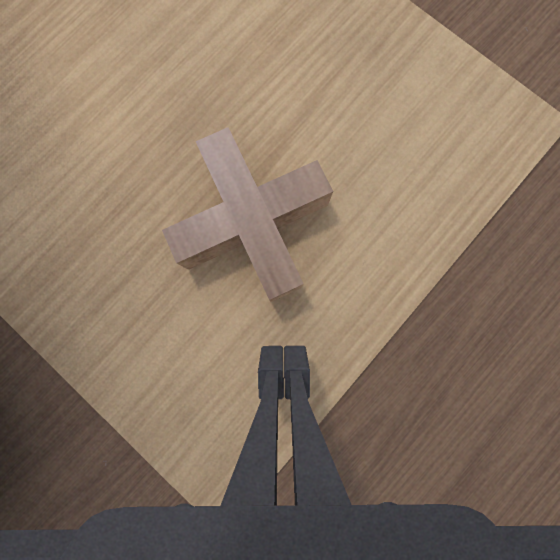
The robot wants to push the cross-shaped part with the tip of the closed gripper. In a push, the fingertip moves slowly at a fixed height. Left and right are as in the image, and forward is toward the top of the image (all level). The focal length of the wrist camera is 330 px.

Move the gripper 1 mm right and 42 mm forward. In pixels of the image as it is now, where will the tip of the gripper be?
[286, 263]

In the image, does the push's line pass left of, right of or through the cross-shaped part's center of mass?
Right of it

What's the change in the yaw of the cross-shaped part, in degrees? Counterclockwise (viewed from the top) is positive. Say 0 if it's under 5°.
9
